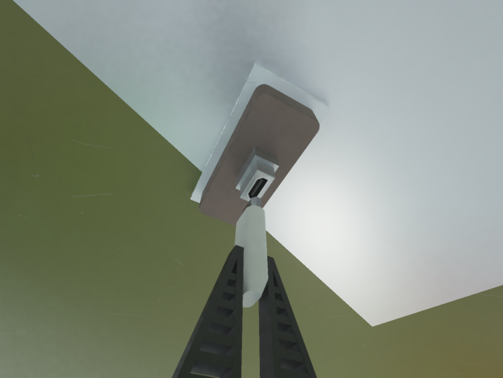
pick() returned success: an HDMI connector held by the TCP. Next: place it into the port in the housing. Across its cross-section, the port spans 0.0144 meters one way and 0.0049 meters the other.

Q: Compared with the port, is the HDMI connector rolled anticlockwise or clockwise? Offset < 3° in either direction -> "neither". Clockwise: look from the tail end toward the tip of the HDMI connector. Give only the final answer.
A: neither

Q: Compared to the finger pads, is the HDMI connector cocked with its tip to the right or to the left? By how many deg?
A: 1° right

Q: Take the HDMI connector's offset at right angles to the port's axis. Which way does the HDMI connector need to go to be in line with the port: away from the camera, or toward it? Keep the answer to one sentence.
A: It needs to go toward the camera.

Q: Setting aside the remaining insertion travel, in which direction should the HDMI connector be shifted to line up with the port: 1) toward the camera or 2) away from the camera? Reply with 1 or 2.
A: 1

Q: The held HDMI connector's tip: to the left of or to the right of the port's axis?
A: left

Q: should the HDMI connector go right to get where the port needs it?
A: yes
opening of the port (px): [256, 188]
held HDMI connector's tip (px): [250, 206]
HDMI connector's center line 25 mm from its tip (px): [249, 243]
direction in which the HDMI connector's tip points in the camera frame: [0.01, -0.60, 0.80]
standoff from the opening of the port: 6 mm
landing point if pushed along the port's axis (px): [250, 198]
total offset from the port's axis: 7 mm
